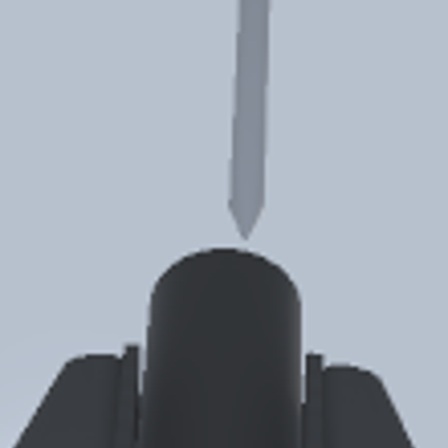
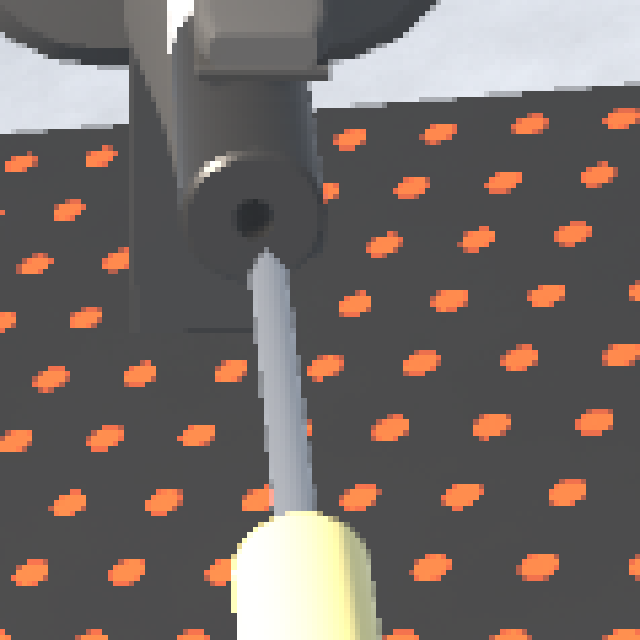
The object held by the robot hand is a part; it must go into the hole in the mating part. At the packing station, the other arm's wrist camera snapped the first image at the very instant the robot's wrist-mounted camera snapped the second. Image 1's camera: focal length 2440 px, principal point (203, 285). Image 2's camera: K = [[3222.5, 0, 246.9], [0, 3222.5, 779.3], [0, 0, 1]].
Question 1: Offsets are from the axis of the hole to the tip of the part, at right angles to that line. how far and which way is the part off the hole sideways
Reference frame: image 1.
1.0 mm right

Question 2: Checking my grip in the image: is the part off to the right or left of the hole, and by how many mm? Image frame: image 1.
Right, 1.0 mm

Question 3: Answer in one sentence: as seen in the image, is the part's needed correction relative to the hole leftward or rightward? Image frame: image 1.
Its needed correction is leftward.
